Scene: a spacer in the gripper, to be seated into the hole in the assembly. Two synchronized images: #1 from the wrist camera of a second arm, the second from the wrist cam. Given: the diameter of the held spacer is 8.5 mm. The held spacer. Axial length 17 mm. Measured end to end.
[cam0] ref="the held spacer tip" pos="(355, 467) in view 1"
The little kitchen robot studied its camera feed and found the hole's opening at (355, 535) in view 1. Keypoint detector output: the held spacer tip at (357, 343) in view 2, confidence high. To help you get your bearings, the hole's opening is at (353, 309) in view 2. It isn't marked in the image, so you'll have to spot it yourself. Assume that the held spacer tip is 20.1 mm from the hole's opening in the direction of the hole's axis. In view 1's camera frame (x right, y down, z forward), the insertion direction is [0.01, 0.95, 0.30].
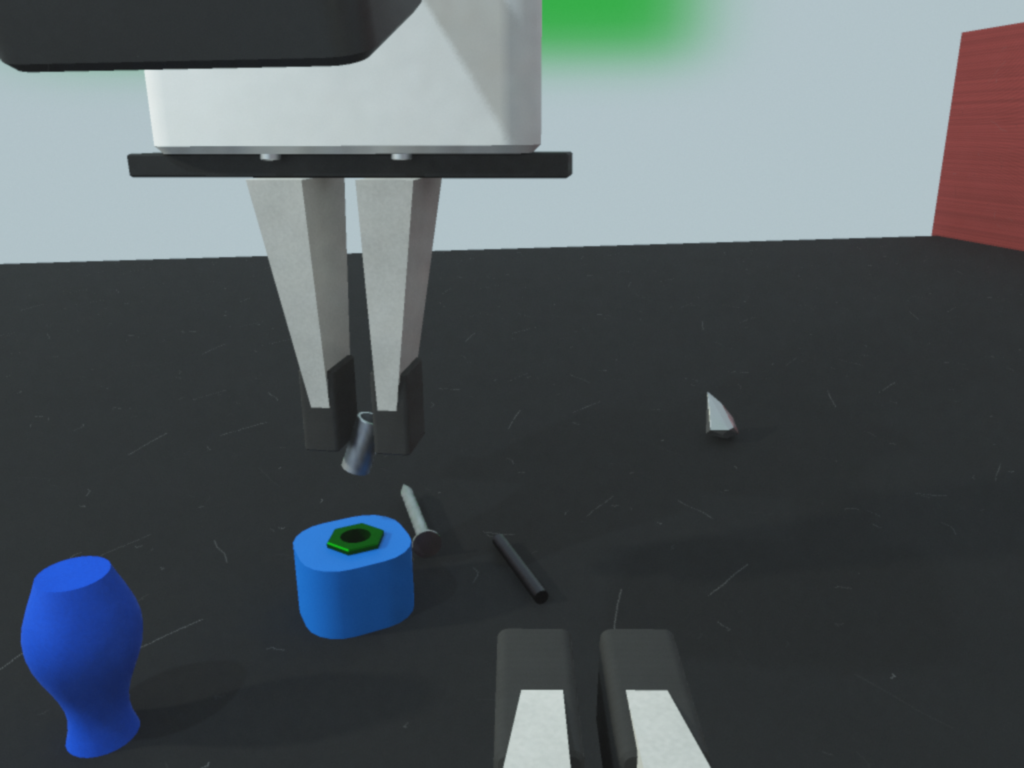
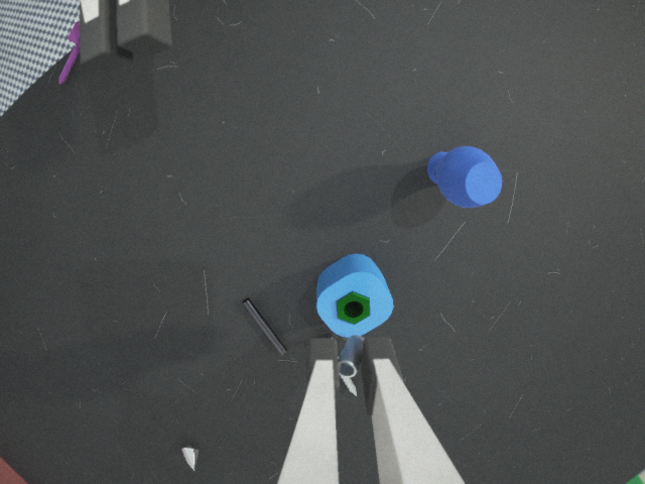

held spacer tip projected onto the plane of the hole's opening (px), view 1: (360, 529)
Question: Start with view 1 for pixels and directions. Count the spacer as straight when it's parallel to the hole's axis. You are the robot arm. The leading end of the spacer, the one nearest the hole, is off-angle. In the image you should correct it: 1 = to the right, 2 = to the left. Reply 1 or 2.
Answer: 1
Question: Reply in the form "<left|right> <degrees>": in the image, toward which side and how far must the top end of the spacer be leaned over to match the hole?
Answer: left 19
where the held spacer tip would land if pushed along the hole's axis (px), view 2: (353, 317)
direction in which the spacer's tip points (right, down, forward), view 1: [-0.33, 0.89, 0.30]
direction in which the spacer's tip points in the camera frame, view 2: [0.34, -0.34, 0.88]
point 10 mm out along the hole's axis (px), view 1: (353, 505)
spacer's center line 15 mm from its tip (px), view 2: (346, 367)
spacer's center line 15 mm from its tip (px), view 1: (370, 423)
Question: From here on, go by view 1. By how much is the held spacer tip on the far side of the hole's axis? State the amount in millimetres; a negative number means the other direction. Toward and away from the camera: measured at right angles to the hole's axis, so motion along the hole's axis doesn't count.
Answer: 3.7
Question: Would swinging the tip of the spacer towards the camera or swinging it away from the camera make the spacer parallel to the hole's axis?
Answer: towards
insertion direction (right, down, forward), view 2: [0.00, -0.33, 0.94]
